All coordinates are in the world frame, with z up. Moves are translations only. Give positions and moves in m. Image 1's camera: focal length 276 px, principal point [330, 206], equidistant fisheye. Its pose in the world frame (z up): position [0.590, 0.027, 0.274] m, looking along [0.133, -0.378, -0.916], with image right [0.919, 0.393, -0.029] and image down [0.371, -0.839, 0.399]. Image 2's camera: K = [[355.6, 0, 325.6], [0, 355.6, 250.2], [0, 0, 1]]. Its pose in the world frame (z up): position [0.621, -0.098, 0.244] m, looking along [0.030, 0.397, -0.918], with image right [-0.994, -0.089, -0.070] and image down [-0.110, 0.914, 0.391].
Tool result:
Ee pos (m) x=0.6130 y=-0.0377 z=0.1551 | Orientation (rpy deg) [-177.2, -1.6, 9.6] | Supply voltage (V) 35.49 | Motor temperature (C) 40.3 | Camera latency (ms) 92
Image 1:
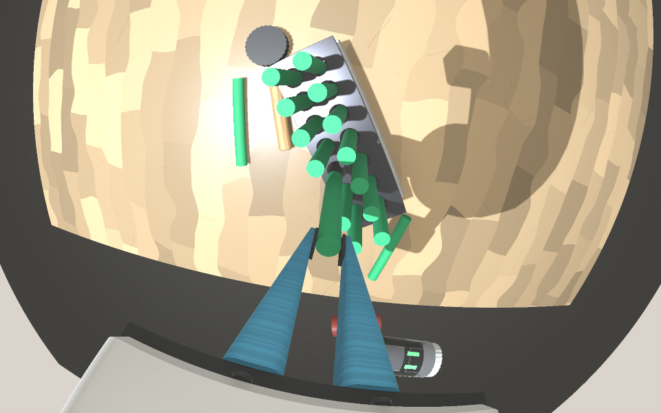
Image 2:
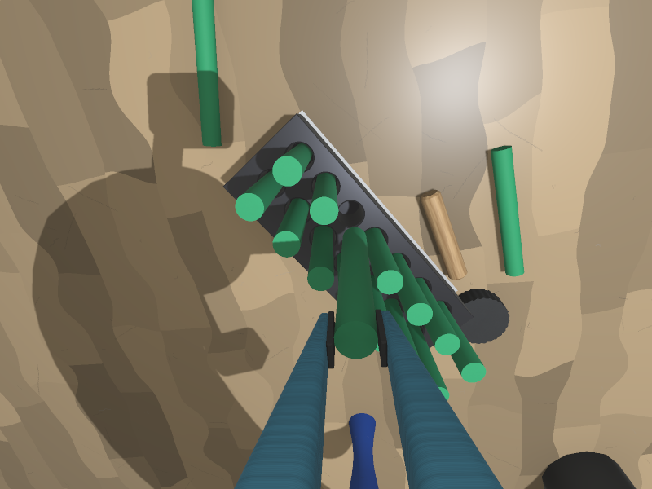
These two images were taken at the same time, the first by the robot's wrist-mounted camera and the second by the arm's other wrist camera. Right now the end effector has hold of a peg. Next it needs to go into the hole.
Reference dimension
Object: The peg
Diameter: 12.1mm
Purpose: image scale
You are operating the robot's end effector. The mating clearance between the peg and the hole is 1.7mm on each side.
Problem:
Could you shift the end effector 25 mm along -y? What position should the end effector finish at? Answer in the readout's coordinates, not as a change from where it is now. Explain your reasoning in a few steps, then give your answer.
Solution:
Now at x=0.6130 y=-0.0377 z=0.1551
Move by x=0.0000 y=-0.0250 z=0.0000
x: 0.6130 + 0.0000 = 0.6130
y: -0.0377 - 0.0250 = -0.0627
z: 0.1551 + 0.0000 = 0.1551
Final answer: x=0.6130 y=-0.0627 z=0.1551

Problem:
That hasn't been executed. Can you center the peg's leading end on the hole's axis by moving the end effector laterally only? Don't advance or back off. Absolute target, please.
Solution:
x=0.6137 y=-0.0420 z=0.1549
